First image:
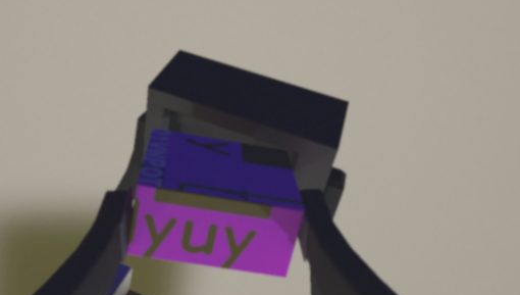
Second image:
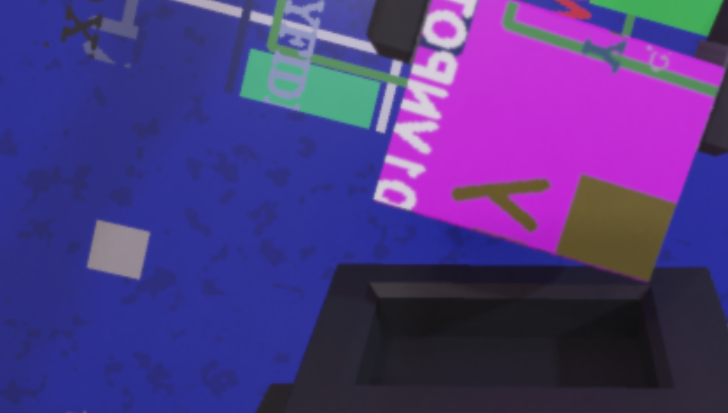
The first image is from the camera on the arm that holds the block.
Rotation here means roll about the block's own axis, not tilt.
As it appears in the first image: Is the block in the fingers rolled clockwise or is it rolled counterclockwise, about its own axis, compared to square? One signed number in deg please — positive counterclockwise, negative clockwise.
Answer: -11
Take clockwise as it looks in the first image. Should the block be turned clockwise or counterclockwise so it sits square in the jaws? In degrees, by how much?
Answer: counterclockwise, 11°
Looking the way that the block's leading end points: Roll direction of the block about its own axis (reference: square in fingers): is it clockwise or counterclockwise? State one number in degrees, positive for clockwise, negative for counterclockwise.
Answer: 11
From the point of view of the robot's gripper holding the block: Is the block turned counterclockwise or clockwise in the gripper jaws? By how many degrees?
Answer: clockwise, 11°
